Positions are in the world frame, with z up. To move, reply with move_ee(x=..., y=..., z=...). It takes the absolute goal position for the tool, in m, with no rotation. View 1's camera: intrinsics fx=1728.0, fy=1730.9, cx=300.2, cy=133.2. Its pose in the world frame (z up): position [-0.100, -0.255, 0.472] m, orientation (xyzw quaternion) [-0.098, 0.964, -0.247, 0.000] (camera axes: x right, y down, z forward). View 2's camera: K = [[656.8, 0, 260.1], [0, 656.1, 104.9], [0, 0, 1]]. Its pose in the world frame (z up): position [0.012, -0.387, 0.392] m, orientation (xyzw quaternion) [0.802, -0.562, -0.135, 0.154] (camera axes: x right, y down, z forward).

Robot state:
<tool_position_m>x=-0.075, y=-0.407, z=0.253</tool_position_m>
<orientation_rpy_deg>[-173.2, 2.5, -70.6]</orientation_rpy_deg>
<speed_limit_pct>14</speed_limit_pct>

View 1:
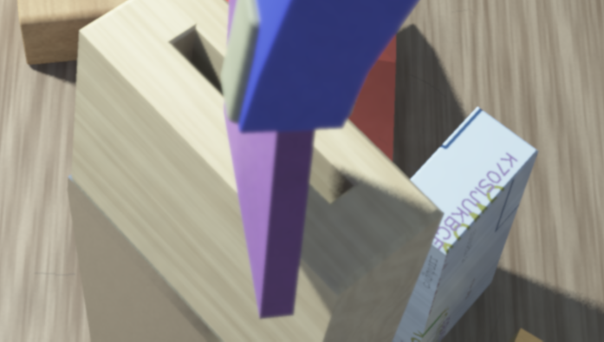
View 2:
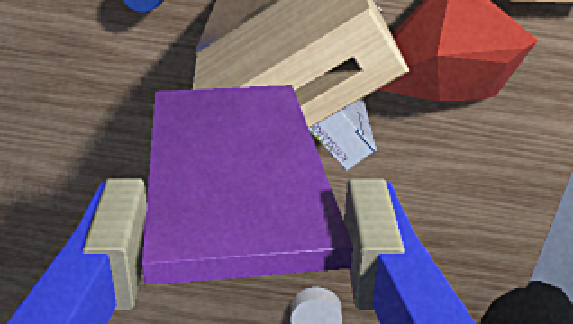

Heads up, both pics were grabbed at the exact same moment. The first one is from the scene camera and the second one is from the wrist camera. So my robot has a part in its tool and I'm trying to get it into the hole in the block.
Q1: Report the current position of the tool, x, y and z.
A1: x=-0.075, y=-0.407, z=0.253
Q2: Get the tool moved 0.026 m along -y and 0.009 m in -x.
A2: move_ee(x=-0.084, y=-0.433, z=0.253)
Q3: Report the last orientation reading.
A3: [-173.2, 2.5, -70.6]
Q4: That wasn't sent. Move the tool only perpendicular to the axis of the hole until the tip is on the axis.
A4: move_ee(x=-0.071, y=-0.435, z=0.251)
